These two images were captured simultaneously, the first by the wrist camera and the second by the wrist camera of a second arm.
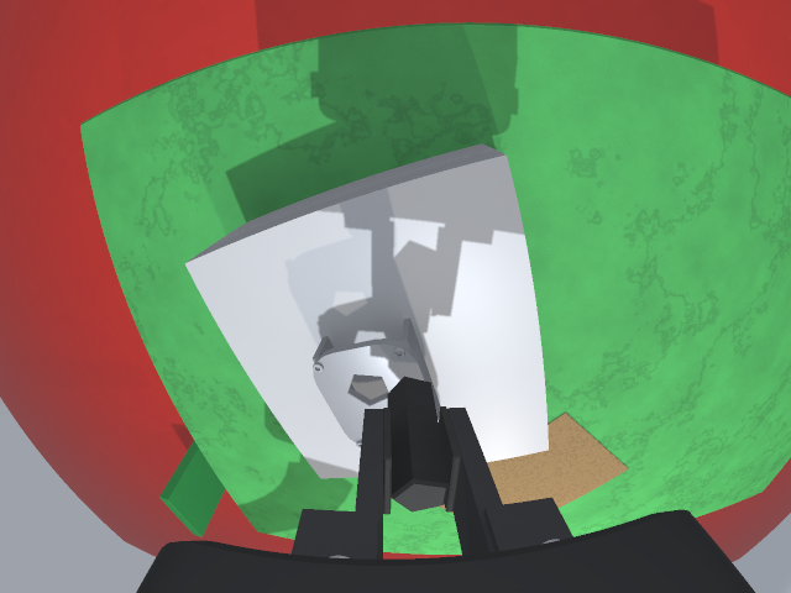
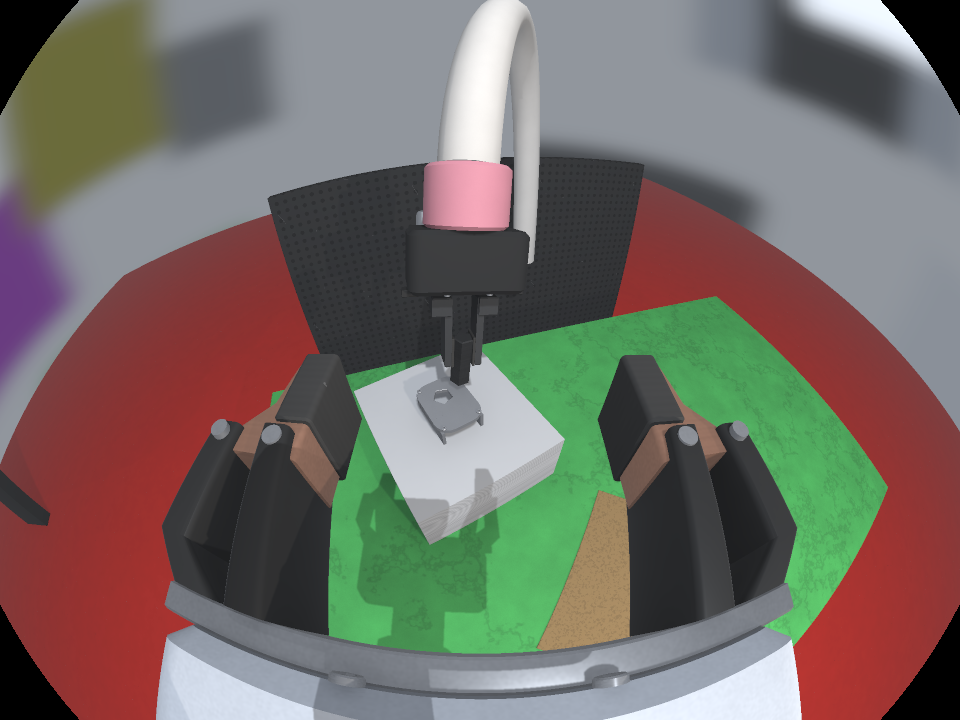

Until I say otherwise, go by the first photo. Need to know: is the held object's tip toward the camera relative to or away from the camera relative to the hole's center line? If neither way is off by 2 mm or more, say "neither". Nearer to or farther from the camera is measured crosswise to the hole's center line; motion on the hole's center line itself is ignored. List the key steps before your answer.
The first photo: leading end at (410, 392), hole at (368, 389)
The second photo: leading end at (459, 380), hole at (442, 396)
Let g be the gap along the axis, d the offset away from the first photo's camera, and s the offset to the right in the first photo
s ≈ 17.5 mm
In the first photo it looks -2.9 mm out along the axis: 0.69 g + 0.72 d - 0.06 s = -2.9
In the second photo it looks 12.7 mm out along the axis: 0.66 g - 0.75 d - 0.06 s = 12.7
Solving: g = 8.6 mm, d = -10.8 mm
=> Toward
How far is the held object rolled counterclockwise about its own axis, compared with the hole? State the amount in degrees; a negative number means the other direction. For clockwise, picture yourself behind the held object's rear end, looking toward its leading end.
-18
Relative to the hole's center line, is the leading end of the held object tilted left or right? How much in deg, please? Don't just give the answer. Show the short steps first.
Leading end at (410, 392)
50 mm back along its center line: (421, 497)
If it were straight, that would be at (397, 502)
The difference has a component of 21.4 px right
At about 3.36 px/mm, that's 21.4 / 3.36 = 6.4 mm
Its rear end leans asin(6.4 / 50) = 7° that way, so its leading end points left
=> Left, 7°
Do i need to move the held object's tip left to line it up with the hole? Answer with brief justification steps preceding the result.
Leading end at (410, 392), hole at (368, 389)
Gap along the axis ≈ 8.6 mm
Pushed straight in, it lands at (412, 378)
Its miss has a component of 41.1 px right
Scale that way ≈ 2.36 px/mm
Offset = 41.1 / 2.36 = 17.4 mm
=> Yes
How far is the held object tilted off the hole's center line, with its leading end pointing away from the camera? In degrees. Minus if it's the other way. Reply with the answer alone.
5
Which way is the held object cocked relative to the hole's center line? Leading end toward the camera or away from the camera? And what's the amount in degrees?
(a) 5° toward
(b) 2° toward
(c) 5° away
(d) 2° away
c
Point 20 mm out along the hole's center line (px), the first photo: (360, 423)
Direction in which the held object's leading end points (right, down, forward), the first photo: [-0.01, -0.41, 0.91]
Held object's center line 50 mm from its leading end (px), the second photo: (463, 337)
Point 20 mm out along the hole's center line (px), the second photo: (440, 381)
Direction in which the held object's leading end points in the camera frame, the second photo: [-0.10, 0.79, 0.61]
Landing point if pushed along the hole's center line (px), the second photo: (460, 386)
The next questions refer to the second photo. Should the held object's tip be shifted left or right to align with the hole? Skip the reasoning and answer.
Left
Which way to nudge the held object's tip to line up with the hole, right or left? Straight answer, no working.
Left
